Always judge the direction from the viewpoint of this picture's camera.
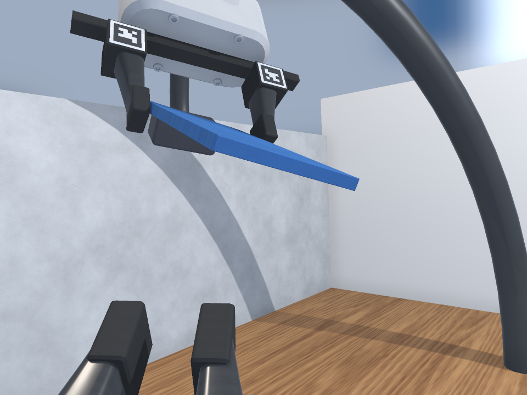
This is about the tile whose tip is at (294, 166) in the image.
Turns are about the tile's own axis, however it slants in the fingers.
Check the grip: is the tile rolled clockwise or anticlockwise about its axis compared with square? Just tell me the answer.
clockwise
